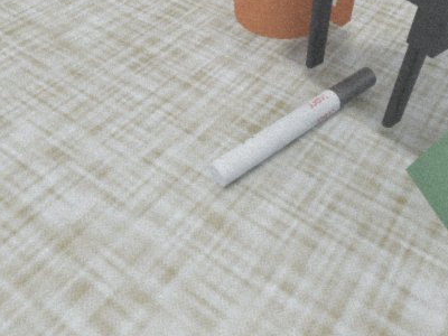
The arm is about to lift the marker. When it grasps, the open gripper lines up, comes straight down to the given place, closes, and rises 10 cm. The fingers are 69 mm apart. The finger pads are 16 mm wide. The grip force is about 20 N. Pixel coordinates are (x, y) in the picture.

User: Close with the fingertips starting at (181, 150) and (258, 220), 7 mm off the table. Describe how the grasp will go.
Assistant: It's held firmly, and lifts cleanly.
